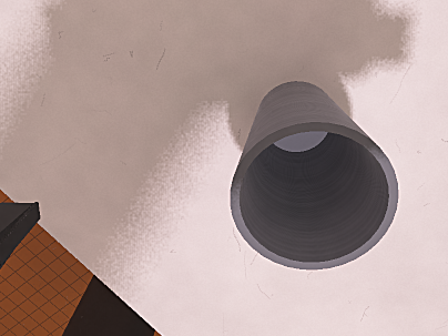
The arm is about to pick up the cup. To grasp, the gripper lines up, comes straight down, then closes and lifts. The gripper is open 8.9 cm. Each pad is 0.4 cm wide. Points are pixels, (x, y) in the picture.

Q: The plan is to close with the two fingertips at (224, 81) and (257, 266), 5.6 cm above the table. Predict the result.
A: It slips out as the fingers close.
